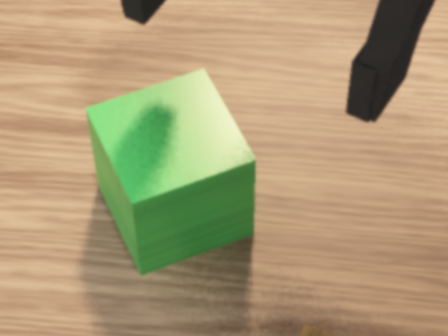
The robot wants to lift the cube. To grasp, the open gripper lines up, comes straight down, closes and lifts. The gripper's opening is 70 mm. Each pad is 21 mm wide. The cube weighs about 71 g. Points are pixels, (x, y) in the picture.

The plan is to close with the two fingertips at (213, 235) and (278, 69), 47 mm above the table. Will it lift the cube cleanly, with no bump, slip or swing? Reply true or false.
false
